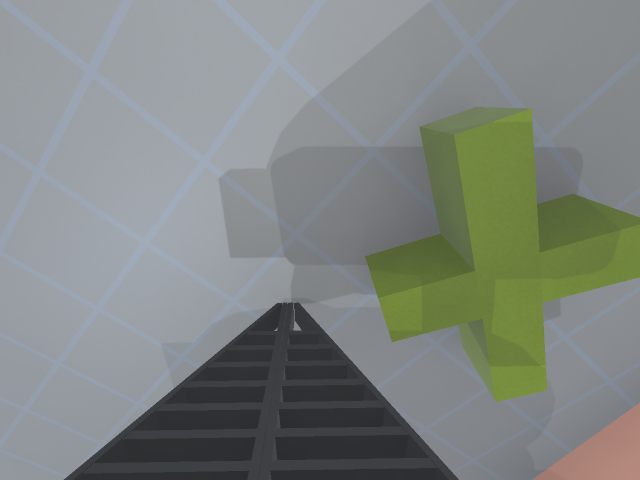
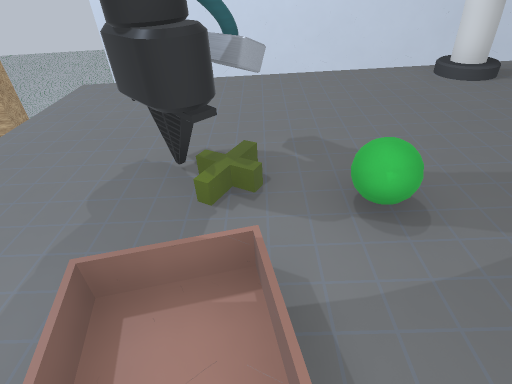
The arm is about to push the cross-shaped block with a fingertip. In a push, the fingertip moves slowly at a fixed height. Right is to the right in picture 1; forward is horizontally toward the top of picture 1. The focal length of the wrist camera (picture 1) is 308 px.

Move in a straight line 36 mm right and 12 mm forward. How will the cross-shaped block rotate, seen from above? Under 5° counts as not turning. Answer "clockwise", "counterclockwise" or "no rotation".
no rotation

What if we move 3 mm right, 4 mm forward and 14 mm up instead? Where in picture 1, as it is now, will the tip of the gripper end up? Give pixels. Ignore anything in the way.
[296, 330]

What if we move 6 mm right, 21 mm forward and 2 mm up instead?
[306, 252]
